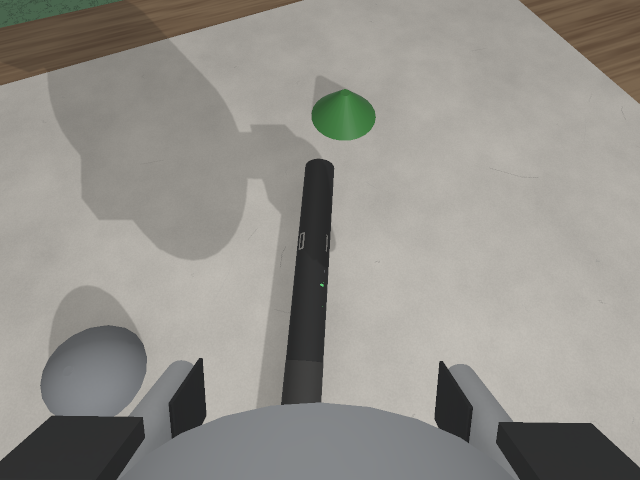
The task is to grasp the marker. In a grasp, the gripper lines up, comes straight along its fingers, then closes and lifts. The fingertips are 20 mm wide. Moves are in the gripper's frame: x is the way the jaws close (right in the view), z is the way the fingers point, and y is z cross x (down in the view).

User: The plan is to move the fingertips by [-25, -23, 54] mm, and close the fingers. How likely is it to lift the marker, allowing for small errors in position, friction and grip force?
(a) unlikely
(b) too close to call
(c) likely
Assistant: b
